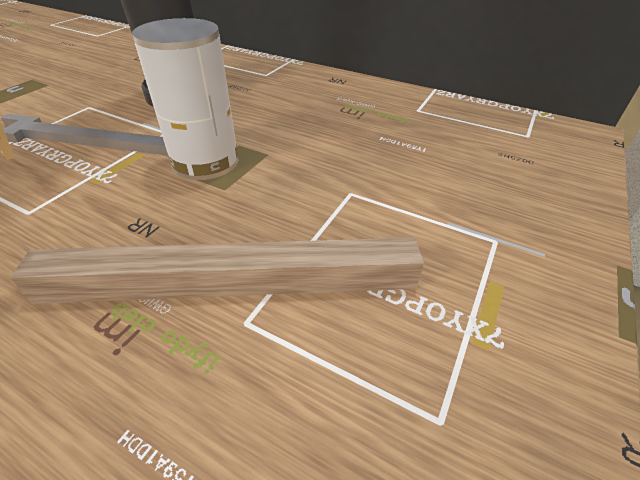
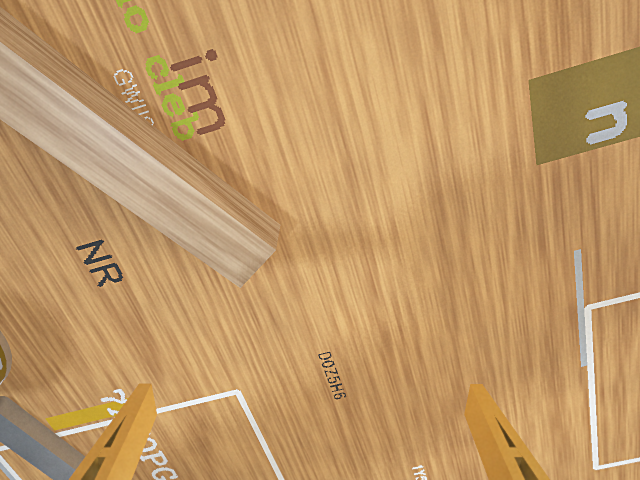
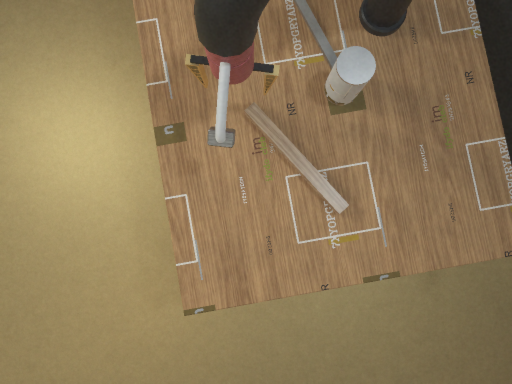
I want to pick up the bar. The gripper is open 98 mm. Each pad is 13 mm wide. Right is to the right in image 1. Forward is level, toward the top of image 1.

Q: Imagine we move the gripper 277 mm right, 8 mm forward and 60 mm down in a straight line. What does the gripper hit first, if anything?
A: Nothing
